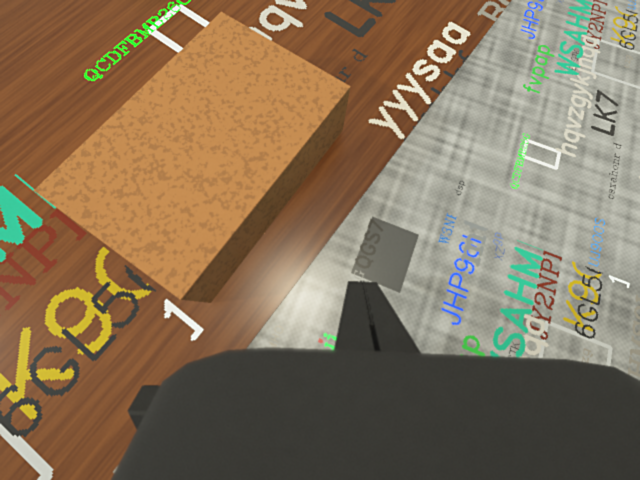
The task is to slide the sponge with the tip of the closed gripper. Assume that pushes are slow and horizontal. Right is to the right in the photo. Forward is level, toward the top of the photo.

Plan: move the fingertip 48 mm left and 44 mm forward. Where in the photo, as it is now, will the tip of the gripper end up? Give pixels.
[232, 170]

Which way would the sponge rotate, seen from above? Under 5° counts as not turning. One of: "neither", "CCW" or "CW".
neither

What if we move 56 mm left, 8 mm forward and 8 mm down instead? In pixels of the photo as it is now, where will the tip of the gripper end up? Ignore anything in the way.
[210, 266]

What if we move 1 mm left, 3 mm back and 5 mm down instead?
[356, 294]
